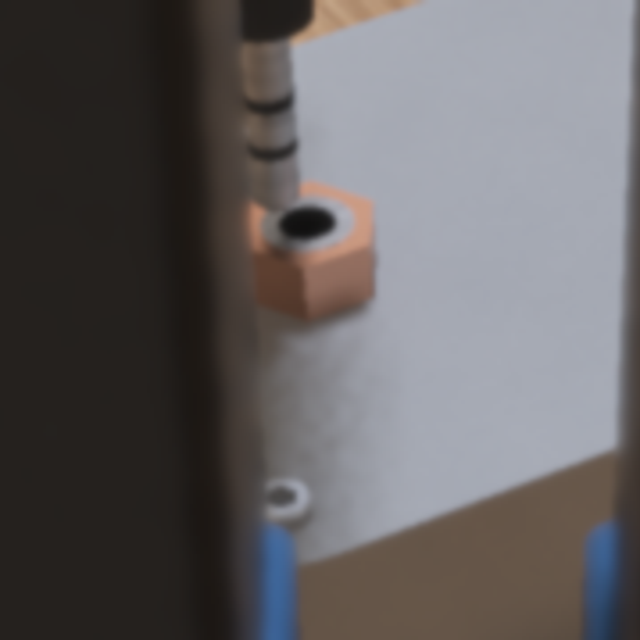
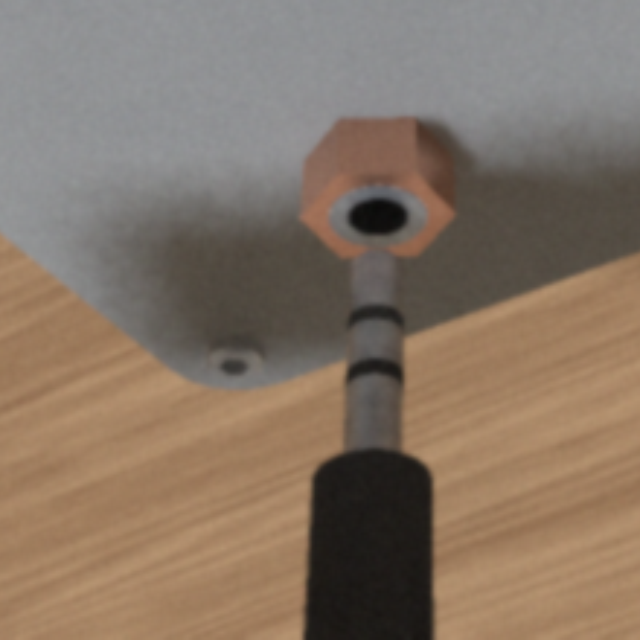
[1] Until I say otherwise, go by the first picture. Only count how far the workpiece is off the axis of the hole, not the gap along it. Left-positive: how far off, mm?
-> 2 mm
